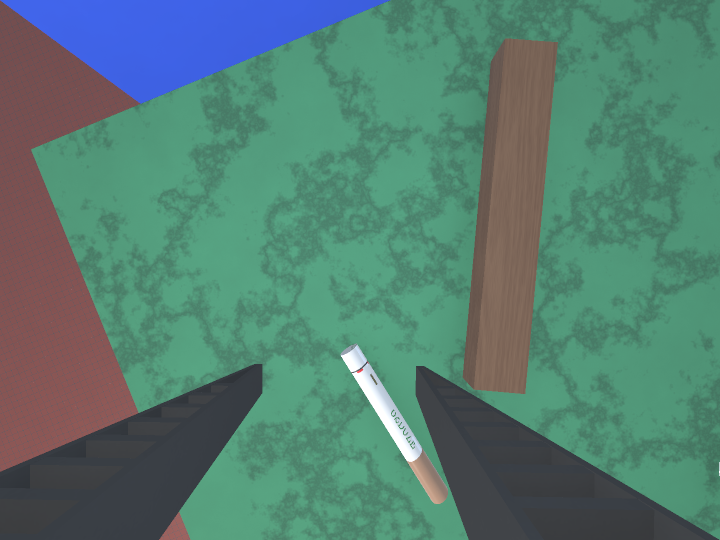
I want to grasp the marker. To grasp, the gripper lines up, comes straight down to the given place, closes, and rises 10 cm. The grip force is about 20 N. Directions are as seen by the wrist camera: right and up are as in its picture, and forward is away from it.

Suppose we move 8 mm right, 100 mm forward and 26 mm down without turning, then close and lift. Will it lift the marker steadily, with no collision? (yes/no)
yes

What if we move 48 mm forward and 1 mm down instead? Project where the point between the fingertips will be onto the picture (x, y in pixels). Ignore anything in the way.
[345, 348]

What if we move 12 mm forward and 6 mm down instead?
[340, 381]
